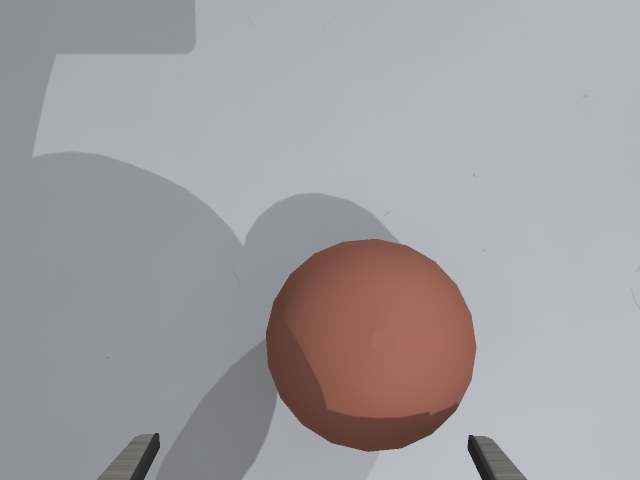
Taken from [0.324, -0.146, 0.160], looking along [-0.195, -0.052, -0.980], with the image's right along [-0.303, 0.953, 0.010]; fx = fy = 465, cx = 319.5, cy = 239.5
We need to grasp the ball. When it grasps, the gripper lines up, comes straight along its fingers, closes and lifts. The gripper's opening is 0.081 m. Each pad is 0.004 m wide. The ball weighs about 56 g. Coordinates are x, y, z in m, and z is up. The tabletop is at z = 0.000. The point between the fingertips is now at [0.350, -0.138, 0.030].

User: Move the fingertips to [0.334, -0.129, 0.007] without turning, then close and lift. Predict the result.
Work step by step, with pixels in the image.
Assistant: Open fingertips: [229, 382] and [485, 384]
Their height above the table: 0.007 m
Way in: clear.
The fingers overlap it by 0.034 m from their tips.
They only catch its edge, so the first finger pushes it aside.
Answer: A finger catches its edge, and pushes it aside.

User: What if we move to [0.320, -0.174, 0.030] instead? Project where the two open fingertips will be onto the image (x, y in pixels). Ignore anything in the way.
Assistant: [81, 287] and [371, 290]

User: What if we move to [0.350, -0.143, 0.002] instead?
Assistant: [174, 416] and [426, 417]
